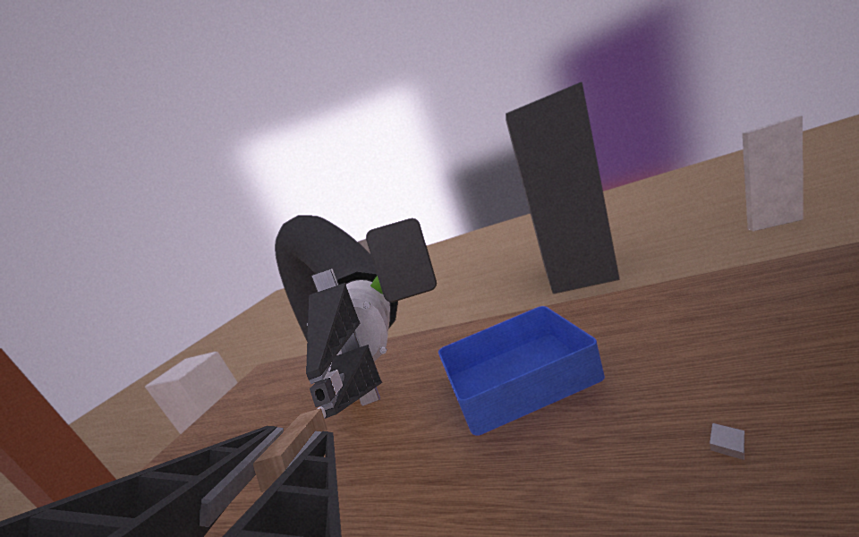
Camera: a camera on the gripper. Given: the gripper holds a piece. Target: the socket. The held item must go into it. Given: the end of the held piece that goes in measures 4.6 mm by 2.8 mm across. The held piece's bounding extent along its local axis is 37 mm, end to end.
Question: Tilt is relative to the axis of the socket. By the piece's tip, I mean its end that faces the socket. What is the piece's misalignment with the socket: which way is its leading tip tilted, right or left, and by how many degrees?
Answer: Right, 4 degrees

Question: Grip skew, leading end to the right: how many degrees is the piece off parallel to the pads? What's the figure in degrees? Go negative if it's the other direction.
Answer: 0

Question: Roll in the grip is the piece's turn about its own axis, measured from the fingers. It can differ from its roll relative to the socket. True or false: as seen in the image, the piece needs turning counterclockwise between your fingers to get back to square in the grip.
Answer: False

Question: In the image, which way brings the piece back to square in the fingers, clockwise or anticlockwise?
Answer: clockwise

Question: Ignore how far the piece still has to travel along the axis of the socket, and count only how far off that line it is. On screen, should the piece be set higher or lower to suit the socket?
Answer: higher

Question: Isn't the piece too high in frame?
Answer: No

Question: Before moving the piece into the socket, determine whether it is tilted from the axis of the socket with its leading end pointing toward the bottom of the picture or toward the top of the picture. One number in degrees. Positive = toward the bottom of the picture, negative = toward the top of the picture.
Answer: -3

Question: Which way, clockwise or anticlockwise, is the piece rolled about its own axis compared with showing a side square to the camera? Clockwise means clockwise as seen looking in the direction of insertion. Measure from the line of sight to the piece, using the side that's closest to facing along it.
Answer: clockwise

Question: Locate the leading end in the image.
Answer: [321, 412]

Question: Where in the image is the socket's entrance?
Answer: [319, 395]

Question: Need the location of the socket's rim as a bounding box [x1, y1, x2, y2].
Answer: [315, 389, 324, 401]

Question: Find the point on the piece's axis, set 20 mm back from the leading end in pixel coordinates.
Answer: [299, 439]

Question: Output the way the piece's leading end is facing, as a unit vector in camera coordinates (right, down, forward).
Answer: [0.02, 0.01, 1.00]

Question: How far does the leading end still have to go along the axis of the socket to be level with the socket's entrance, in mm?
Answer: 12.3 mm

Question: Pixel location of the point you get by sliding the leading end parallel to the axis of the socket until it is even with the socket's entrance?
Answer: [330, 401]

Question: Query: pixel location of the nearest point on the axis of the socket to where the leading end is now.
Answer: [310, 405]

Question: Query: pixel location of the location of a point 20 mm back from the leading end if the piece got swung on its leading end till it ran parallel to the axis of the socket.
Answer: [303, 436]

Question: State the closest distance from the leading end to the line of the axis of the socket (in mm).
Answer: 5.0
